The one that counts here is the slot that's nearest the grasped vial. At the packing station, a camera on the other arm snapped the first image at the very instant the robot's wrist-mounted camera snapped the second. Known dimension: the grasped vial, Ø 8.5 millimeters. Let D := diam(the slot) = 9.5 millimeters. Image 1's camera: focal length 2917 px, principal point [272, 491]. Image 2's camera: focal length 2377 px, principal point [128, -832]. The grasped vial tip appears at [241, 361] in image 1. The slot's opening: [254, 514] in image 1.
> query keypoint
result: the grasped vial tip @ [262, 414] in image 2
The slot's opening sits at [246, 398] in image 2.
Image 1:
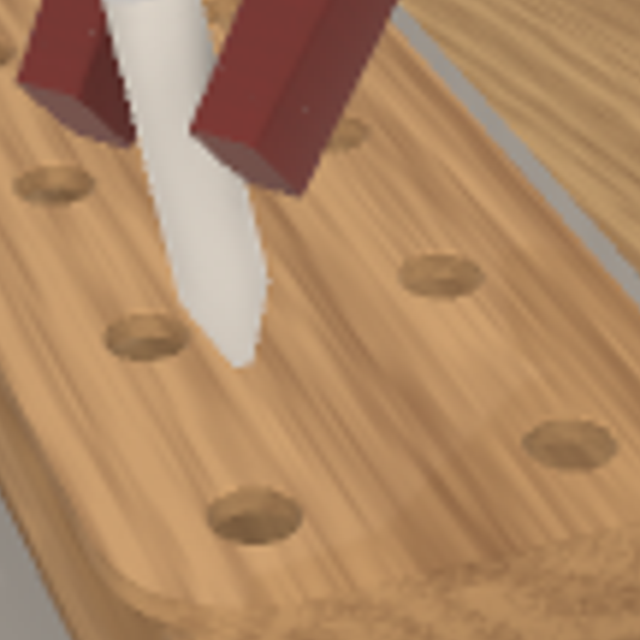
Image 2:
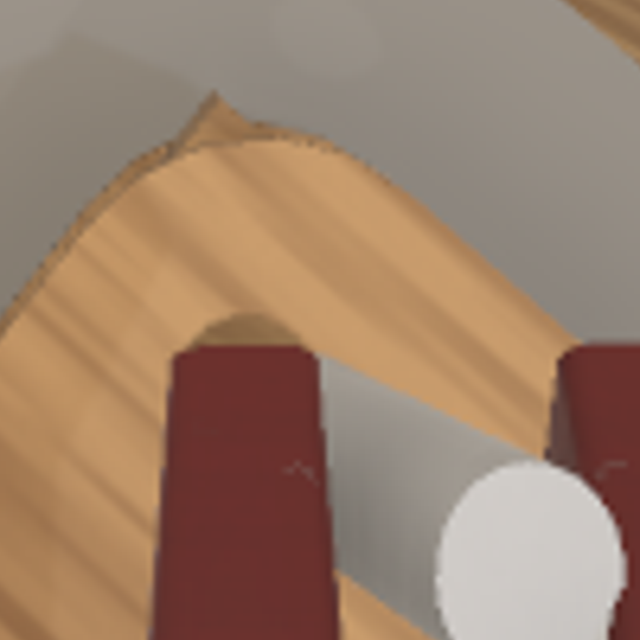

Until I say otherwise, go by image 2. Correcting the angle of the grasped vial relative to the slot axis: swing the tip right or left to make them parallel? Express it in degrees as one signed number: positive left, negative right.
-14
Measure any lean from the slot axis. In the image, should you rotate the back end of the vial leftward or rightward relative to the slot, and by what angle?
Leftward, 14°
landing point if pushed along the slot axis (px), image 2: [244, 363]
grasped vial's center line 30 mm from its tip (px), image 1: [169, 68]
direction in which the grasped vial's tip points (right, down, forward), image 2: [-0.25, 0.30, 0.92]
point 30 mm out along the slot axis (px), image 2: [275, 492]
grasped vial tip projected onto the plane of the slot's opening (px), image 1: [244, 525]
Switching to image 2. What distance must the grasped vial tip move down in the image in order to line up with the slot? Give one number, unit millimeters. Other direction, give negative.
2.0
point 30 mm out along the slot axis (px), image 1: [250, 256]
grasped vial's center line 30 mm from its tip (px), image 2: [459, 532]
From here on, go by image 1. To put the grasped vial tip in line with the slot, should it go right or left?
right
